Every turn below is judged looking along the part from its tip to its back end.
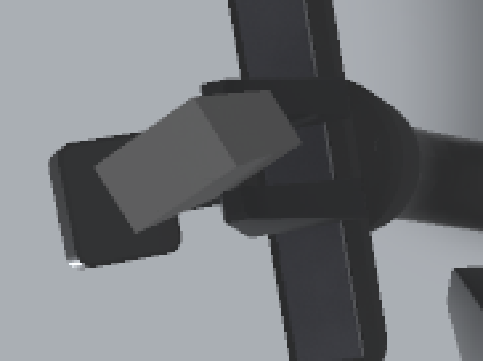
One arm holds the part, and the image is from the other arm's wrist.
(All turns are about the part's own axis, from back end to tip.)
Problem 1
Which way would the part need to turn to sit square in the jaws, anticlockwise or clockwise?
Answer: Clockwise
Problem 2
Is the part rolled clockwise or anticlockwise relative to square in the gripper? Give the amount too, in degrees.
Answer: 21° anticlockwise
